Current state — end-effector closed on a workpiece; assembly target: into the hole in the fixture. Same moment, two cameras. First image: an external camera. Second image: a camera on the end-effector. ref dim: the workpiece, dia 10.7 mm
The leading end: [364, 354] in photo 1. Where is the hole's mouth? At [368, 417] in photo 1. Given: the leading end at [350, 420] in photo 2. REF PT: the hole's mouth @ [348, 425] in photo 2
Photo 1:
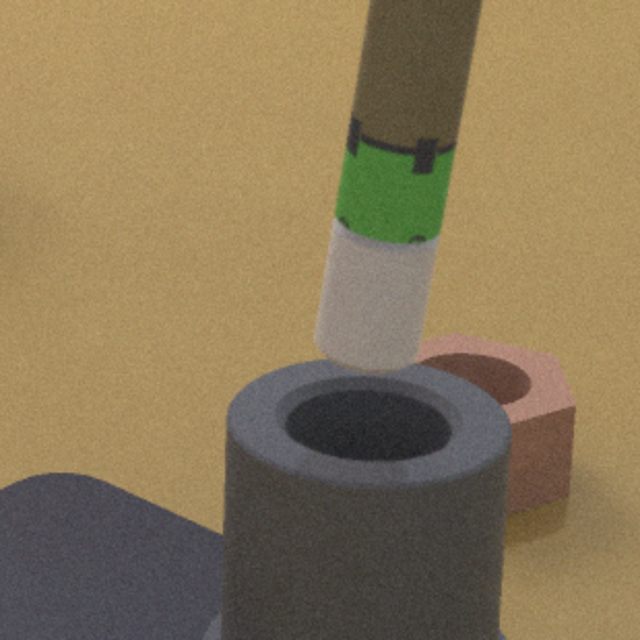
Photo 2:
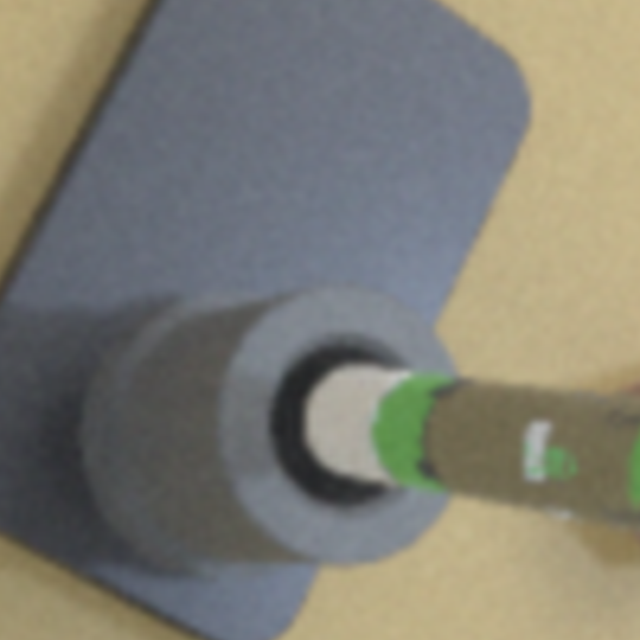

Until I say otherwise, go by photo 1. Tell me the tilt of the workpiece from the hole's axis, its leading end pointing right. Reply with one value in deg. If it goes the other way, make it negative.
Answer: -6.5

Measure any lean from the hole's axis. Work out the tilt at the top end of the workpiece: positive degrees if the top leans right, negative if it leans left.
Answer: +6.5°

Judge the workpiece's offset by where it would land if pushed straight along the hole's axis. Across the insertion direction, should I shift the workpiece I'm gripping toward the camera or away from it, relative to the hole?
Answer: I should shift it away from the camera.

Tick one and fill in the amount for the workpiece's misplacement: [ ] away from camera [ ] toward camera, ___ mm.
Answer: Toward camera, 4.4 mm
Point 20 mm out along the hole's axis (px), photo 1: [377, 239]
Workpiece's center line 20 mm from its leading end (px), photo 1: [396, 172]
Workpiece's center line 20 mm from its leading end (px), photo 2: [449, 435]
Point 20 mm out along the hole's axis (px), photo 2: [441, 416]
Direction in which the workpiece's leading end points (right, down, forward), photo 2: [-0.50, -0.13, 0.86]
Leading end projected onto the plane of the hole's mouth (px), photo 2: [309, 424]
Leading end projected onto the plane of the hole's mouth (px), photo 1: [360, 436]
